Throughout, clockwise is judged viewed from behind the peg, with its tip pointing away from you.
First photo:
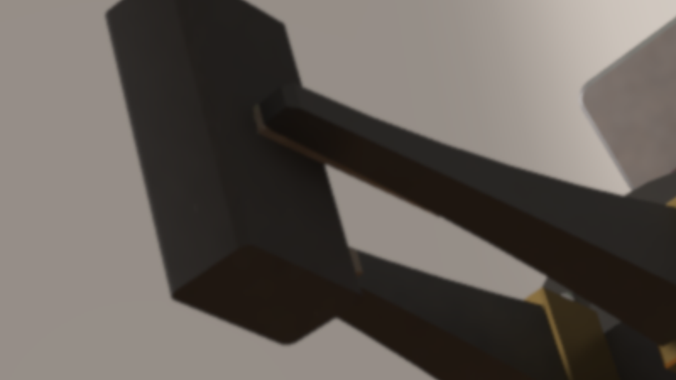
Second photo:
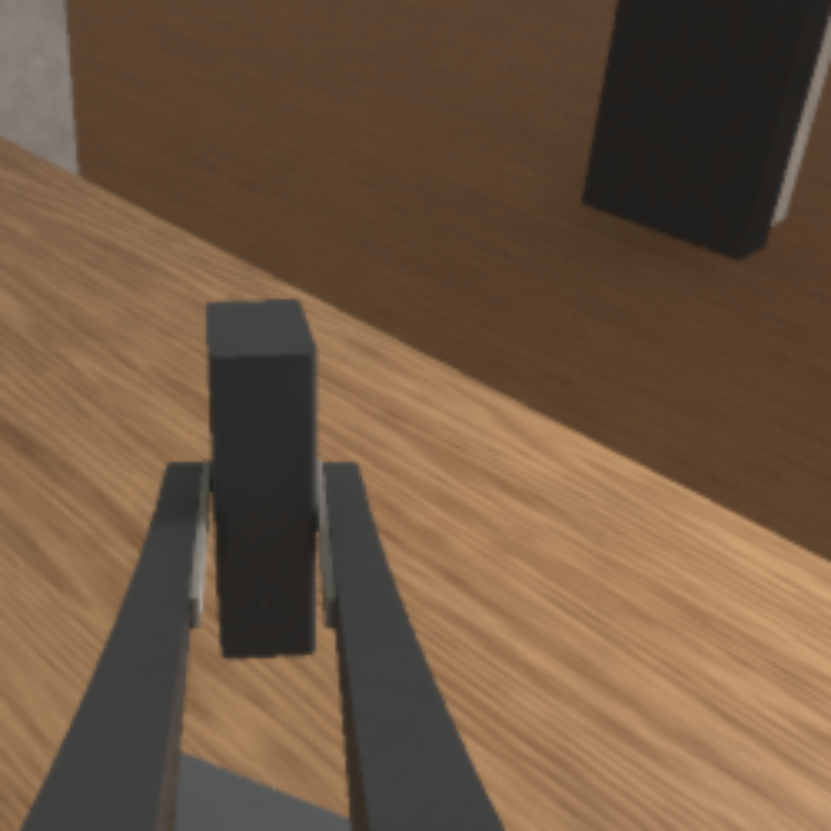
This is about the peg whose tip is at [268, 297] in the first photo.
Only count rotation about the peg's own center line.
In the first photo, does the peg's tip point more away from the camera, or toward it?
Toward

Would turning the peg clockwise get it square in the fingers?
Yes

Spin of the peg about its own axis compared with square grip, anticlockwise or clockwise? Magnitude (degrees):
Anticlockwise, 4°
